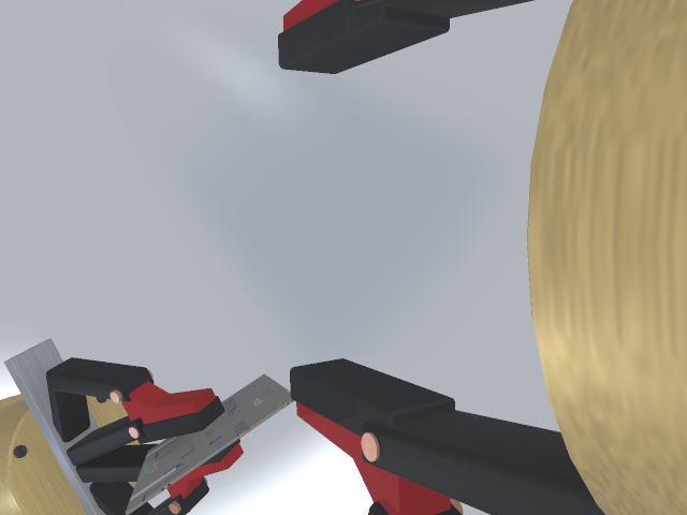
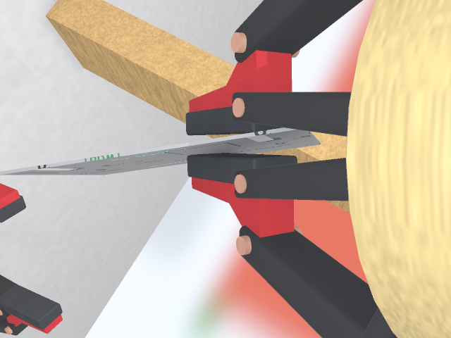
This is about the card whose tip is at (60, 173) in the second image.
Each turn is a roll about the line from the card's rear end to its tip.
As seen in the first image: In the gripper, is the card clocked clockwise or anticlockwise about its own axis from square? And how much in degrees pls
Anticlockwise, 6 degrees

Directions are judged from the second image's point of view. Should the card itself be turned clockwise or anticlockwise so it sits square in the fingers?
Anticlockwise
